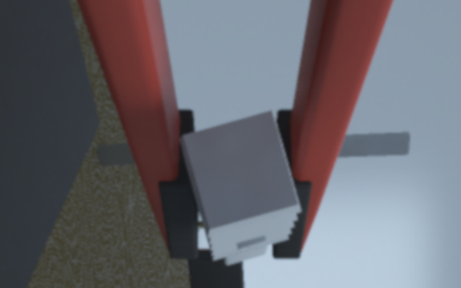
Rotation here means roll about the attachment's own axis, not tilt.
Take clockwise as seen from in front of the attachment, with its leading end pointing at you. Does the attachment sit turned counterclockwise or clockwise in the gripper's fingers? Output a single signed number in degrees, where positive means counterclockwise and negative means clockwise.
-16
